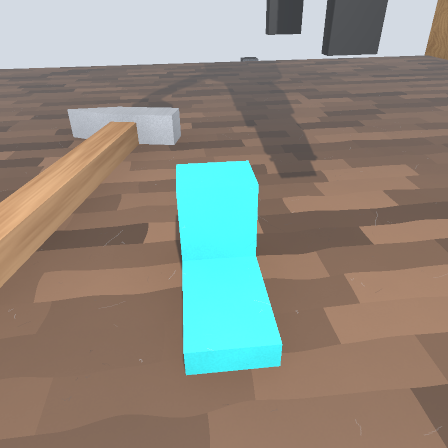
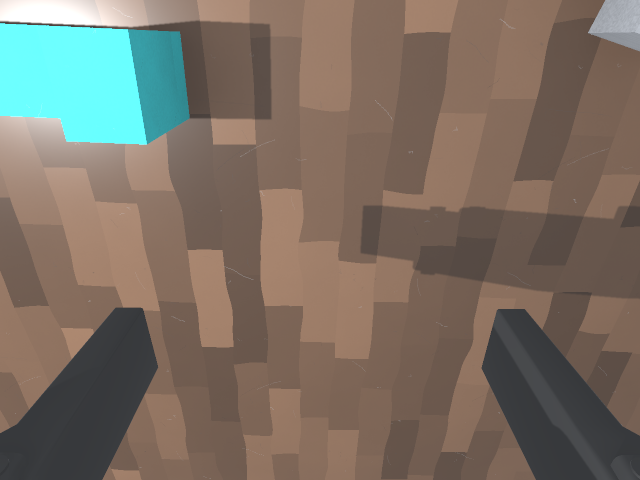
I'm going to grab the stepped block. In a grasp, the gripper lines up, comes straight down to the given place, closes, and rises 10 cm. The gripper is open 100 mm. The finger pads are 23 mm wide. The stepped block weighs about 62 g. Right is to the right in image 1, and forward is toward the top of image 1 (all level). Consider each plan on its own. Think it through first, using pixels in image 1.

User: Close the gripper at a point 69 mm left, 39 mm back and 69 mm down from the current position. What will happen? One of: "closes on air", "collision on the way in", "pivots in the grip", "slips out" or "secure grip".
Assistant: Open fingertips: (186, 151) and (198, 225)
Their height above the table: 26 mm
Way in: a finger hits the stepped block at (222, 179).
Answer: collision on the way in

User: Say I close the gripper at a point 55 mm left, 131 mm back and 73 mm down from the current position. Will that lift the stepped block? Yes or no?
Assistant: Open fingertips: (199, 226) and (231, 422)
Their height above the table: 22 mm
Way in: a finger hits the stepped block at (176, 176).
Answer: No

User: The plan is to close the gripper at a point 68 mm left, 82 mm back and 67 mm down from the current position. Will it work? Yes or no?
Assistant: Open fingertips: (181, 173) and (194, 282)
Their height above the table: 28 mm
Way in: clear.
The fingers overlap it by 21 mm from their tips.
Width at the pads: 27 mm
Once gripped, the pads press on it head-on.
Weight: about 62 g
Center of mass: (218, 245), 18 mm horizontally from the middle of where it's gripped
The pads can hold that.
Answer: Yes
